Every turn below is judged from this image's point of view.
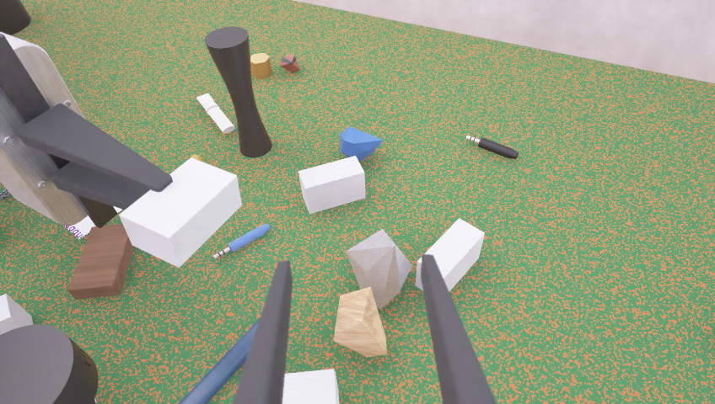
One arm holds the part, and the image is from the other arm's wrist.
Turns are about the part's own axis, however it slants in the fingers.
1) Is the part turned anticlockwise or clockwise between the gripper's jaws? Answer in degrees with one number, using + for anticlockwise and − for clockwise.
-5.7
